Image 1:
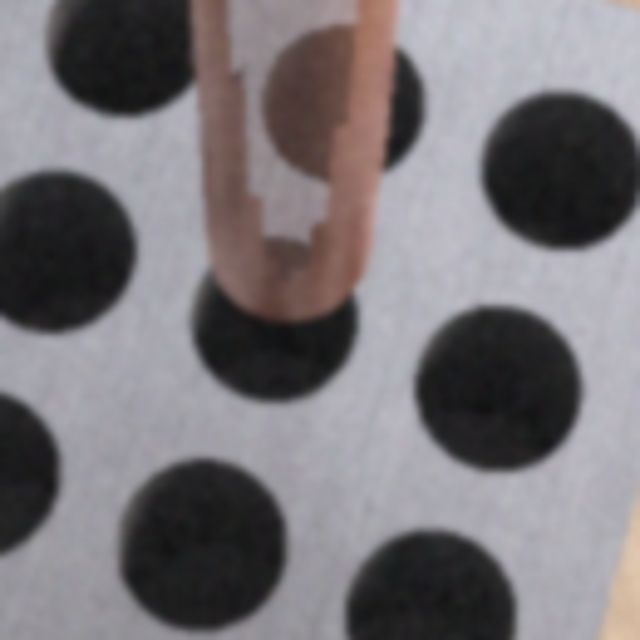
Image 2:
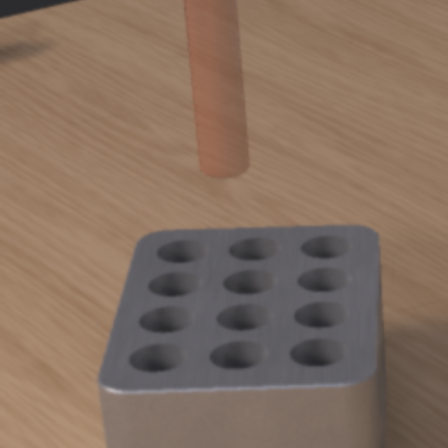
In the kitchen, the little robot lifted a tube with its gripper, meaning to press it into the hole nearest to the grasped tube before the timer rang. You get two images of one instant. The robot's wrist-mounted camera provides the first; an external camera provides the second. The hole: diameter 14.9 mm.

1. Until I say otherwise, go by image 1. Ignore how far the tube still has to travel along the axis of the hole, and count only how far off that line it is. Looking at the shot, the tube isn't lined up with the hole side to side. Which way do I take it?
Left
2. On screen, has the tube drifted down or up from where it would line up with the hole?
Down
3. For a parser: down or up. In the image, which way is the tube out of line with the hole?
down
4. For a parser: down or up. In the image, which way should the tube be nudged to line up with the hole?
up
